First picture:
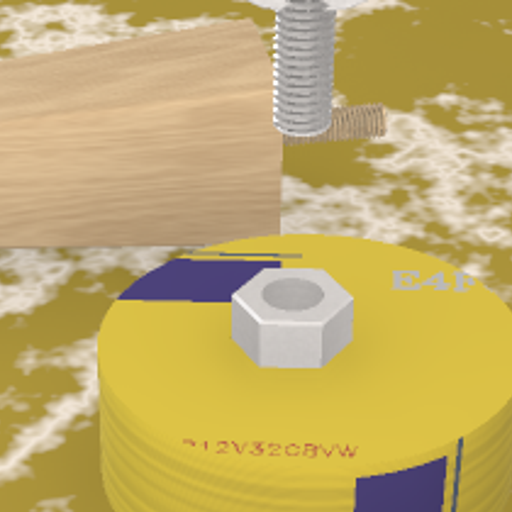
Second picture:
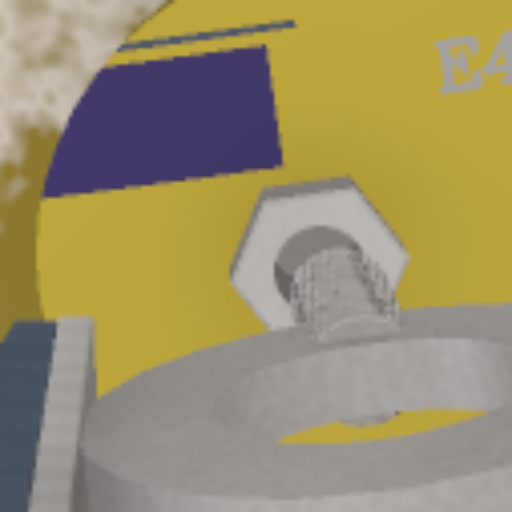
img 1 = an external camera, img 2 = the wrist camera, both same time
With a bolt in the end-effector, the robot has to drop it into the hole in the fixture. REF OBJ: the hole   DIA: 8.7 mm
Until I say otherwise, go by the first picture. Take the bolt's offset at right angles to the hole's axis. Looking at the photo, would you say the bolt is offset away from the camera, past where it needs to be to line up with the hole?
Yes
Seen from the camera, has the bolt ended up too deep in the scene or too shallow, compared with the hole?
Too deep
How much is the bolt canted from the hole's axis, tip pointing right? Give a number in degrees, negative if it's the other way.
0
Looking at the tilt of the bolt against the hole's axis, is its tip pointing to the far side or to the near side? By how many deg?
0°
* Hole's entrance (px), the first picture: [292, 294]
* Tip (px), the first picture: [302, 124]
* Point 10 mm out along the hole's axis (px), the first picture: [294, 230]
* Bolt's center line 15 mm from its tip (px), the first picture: [305, 17]
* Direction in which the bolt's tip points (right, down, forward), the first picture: [0.03, 0.77, 0.64]
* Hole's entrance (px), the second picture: [320, 271]
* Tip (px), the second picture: [339, 295]
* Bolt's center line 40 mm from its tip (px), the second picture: [391, 459]
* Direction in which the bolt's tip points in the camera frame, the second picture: [-0.03, 0.02, 1.00]
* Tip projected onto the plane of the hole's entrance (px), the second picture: [320, 237]
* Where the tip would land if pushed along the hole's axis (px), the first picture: [296, 282]
